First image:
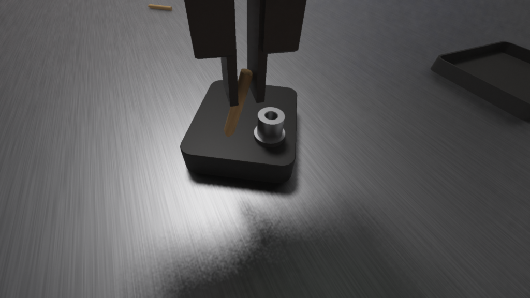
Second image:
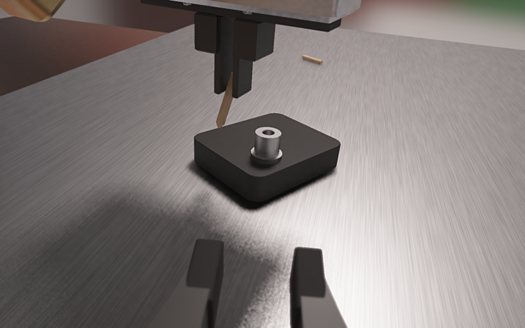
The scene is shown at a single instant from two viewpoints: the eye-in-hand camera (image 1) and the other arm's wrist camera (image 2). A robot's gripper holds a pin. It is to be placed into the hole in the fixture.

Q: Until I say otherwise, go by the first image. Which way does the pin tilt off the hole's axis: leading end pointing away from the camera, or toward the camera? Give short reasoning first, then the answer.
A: If it were straight, the pin would be seen about 46° from end-on
It's seen about 49° from end-on
Its upper end leans 49 - 46 = 3° away from the camera, so its leading end points toward the camera
Final answer: toward
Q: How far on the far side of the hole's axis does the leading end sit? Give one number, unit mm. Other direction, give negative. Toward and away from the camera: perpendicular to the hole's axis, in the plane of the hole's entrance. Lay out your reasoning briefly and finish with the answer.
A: The first image: leading end at (227, 135), hole at (271, 115)
The second image: leading end at (218, 127), hole at (268, 132)
Let g be the gap along the axis, d the offset away from the first image's camera, and s the offset to the right in the first image
s ≈ -24.9 mm
In the first image it looks -13.1 mm out along the axis: 0.78 g + 0.62 d + 0.07 s = -13.1
In the second image it looks -31.6 mm across the axis (right is positive): 0.6 d + 0.8 s = -31.6
Solving: g = 0.9 mm, d = -19.5 mm
Final answer: -19.5
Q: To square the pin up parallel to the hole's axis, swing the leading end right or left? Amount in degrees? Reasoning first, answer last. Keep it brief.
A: Leading end at (227, 135)
30 mm back along its center line: (242, 87)
If it were straight, that would be at (223, 87)
The difference has a component of 18.8 px right
At about 2.24 px/mm, that's 18.8 / 2.24 = 8.4 mm
Its upper end leans asin(8.4 / 30) = 16° that way, so its leading end points left
Final answer: 16 degrees right
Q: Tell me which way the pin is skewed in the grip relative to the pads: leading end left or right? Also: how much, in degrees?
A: 17 degrees left
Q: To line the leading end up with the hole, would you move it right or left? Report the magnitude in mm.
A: 24.9 mm right
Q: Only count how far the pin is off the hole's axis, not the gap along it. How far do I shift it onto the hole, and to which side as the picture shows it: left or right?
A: 24.9 mm to the right
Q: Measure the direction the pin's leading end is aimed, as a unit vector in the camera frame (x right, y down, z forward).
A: [-0.34, 0.68, 0.65]
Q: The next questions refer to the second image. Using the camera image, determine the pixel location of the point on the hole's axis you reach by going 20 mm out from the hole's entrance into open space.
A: (270, 102)
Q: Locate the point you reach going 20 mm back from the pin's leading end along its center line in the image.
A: (227, 100)
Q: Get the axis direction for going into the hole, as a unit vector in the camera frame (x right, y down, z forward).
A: [-0.07, 0.87, 0.49]
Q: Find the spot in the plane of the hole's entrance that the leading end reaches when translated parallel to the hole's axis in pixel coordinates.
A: (218, 128)
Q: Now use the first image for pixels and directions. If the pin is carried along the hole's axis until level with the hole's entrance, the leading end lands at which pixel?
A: (227, 137)
